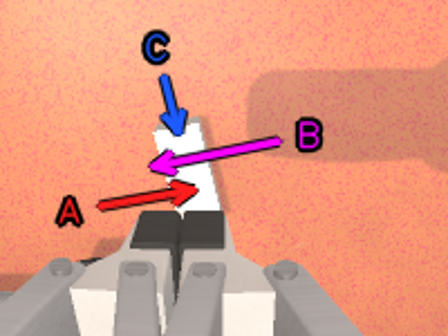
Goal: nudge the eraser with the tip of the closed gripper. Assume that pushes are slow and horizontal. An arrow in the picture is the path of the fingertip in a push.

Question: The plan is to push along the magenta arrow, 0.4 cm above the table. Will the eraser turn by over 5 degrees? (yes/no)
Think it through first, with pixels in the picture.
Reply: The push goes from (277, 141) to (154, 166).
In the picture, it goes mostly left.
The center of mass is at (189, 173).
The push's line passes above the center of mass.
Pushing left, above the center of mass, turns it counterclockwise.
Answer: yes
